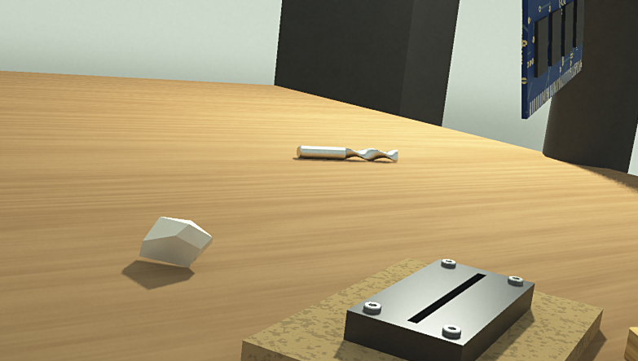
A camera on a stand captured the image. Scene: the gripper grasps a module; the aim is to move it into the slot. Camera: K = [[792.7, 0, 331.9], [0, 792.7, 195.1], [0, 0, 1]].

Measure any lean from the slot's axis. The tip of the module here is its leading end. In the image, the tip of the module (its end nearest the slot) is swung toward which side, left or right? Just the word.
right
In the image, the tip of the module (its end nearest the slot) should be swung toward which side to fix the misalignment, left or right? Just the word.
left
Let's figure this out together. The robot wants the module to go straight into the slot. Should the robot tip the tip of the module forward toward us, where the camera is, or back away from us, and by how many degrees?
Forward toward us, 10 degrees.
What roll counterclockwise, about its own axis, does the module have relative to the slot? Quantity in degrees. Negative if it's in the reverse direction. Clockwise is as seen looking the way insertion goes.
0
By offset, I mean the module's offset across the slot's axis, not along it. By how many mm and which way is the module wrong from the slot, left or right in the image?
21.1 mm right
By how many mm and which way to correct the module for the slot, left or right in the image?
21.1 mm left
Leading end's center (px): [554, 92]
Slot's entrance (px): [450, 295]
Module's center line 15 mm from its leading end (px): [555, 41]
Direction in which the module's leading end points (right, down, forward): [0.08, 0.93, 0.35]
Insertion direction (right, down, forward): [-0.11, 0.97, 0.21]
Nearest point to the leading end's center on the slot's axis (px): [483, 83]
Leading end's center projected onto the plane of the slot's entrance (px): [517, 305]
